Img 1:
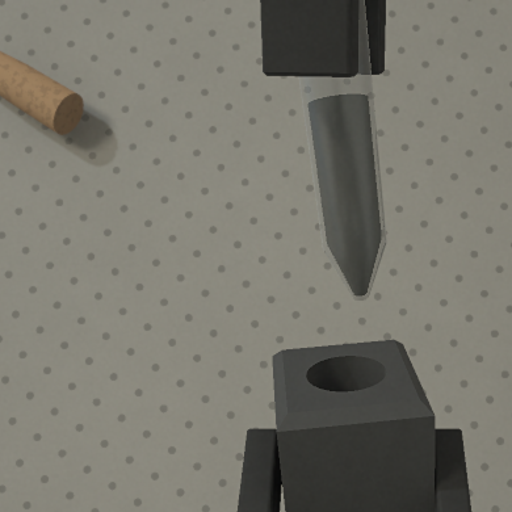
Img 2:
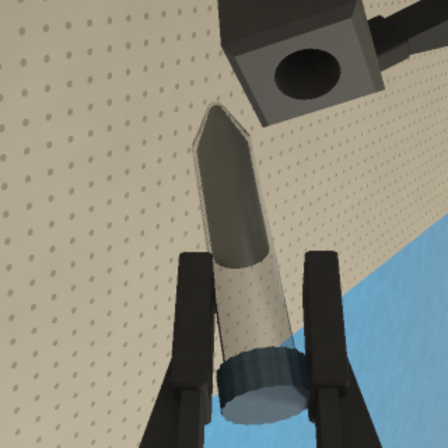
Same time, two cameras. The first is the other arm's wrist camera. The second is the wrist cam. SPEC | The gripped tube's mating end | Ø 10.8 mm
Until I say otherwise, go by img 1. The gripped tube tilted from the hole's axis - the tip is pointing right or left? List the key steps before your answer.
Tip at [360, 297]
30 mm back along its center line: [340, 118]
If it were straight, that would be at [352, 115]
The difference has a component of 12.8 px left
At about 6.48 px/mm, that's 12.8 / 6.48 = 2.0 mm
Its rear end leans asin(2.0 / 30) = 4° that way, so its tip points right
=> right
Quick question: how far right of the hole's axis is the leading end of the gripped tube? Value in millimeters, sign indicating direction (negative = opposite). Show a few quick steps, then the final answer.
Tip at [360, 297], hole at [346, 373]
Gap along the axis ≈ 5.8 mm
Pushed straight in, it lands at [362, 328]
Its miss has a component of 18.3 px right
Scale that way ≈ 5.97 px/mm
Offset = 18.3 / 5.97 = 3.1 mm
=> +3.1
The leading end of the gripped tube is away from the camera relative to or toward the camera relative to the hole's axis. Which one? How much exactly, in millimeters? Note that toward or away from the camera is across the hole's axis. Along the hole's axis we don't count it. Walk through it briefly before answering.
Img 1: tip at [360, 297], hole at [346, 373]
Img 2: tip at [215, 106], hole at [307, 75]
Let g be the gap along the axis, d the offset away from img 1's camera, and s the offset to the right in img 1
s ≈ 3.1 mm
In img 1 it looks 13.0 mm out along the axis: 0.9 g + 0.44 d - 0.01 s = 13.0
In img 2 it looks -17.7 mm across the axis (right is positive): -1.0 d - 0.07 s = -17.7
Solving: g = 5.9 mm, d = 17.5 mm
=> away, 17.5 mm
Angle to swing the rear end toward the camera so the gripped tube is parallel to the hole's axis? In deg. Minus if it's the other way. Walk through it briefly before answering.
If it were straight, the gripped tube would be seen about 69° from end-on
It's seen about 66° from end-on
Its rear end leans 69 - 66 = 3° toward the camera, so its tip points away from the camera
=> -3
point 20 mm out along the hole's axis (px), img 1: [339, 249]
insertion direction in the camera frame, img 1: [0.05, 0.88, 0.47]
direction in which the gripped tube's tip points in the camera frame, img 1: [0.11, 0.84, 0.52]
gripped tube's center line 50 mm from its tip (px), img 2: [258, 349]
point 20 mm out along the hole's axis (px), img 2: [321, 152]
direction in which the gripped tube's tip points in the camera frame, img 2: [-0.17, -0.81, 0.57]
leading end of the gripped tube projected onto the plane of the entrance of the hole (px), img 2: [213, 84]
